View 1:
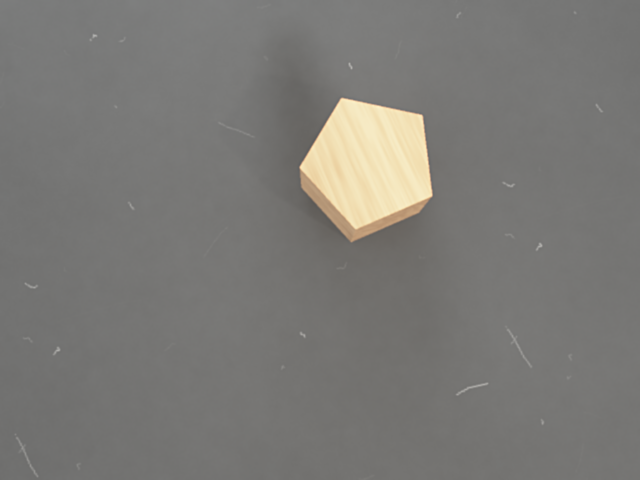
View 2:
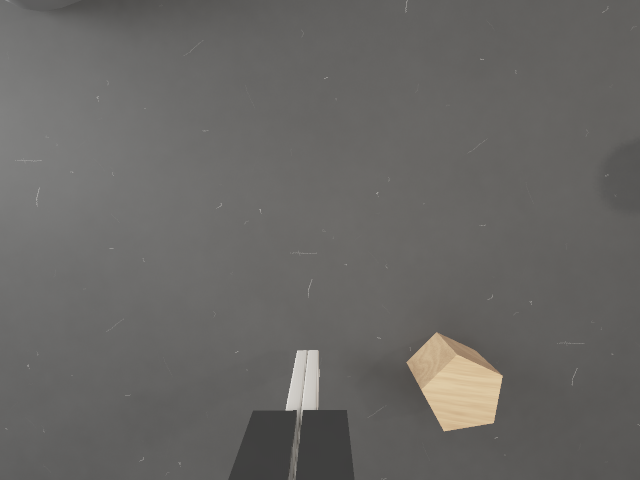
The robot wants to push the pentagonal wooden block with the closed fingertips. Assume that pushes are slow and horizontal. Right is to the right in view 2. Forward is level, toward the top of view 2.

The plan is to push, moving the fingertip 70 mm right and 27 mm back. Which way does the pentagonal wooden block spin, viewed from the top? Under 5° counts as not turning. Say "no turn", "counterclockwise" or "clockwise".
counterclockwise

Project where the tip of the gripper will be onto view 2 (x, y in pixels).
(439, 410)

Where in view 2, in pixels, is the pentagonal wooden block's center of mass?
(452, 379)
